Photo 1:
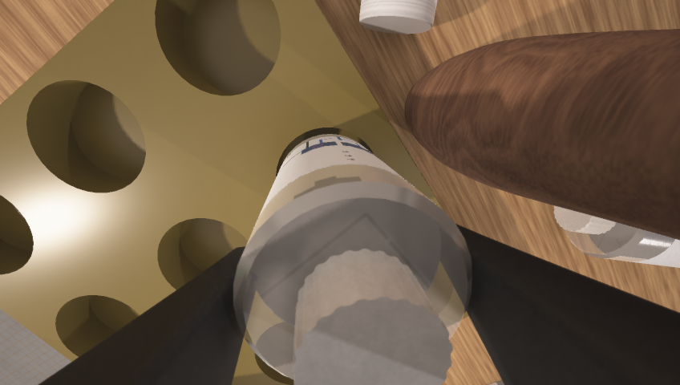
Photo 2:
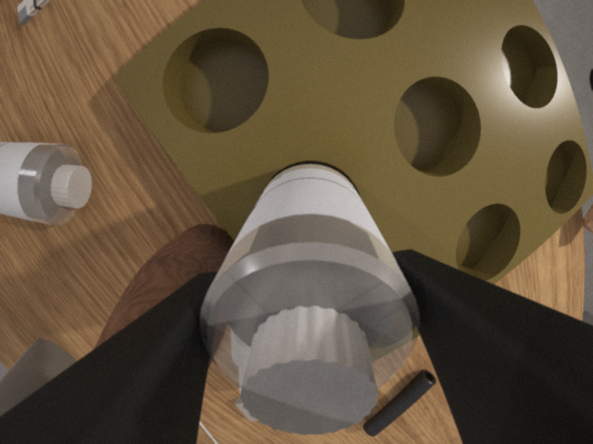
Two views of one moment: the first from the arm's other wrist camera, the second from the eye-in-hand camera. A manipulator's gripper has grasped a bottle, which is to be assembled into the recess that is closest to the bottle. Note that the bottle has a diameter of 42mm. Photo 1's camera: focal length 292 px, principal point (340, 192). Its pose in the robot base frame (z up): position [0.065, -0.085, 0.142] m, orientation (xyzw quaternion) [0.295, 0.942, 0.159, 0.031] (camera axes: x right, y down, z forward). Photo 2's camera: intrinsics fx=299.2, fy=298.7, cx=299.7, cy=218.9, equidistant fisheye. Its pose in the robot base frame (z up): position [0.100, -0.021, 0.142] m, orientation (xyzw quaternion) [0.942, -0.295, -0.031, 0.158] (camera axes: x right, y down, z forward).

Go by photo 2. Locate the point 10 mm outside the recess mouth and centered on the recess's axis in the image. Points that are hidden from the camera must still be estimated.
(312, 220)

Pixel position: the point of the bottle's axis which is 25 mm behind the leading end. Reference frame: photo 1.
(334, 204)

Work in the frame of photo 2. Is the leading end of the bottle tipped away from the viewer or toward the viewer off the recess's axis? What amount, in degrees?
toward, 0.6°

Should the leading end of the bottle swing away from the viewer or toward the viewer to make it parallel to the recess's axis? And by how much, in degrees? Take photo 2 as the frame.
away, 0.6°

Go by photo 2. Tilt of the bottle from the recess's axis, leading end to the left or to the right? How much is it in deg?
right, 4.0°

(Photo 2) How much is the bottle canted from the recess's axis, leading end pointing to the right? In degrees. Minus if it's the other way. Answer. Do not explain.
+4.0

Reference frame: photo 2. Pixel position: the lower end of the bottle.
(309, 213)

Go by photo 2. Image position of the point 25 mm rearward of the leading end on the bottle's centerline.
(310, 238)

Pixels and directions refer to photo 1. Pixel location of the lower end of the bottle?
(329, 184)

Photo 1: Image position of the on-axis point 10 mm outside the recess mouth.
(328, 187)

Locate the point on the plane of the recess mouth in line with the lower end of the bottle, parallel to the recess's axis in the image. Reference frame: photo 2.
(309, 211)

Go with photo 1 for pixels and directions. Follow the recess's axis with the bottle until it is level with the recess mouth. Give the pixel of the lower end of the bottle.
(329, 182)

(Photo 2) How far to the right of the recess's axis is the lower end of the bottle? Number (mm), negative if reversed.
-0.3

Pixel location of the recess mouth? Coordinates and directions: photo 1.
(328, 180)

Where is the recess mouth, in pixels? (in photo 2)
(310, 213)

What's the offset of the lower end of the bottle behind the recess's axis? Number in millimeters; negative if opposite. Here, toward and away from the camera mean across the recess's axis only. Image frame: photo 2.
-0.8

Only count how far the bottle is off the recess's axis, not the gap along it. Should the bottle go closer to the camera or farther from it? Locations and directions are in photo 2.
Farther

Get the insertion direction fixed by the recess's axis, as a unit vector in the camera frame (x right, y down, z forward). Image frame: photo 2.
[-0.04, -0.32, 0.95]

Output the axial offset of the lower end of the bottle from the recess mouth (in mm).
3.4 mm

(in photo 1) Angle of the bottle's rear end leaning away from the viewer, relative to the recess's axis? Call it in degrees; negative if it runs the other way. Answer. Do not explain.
-1.5
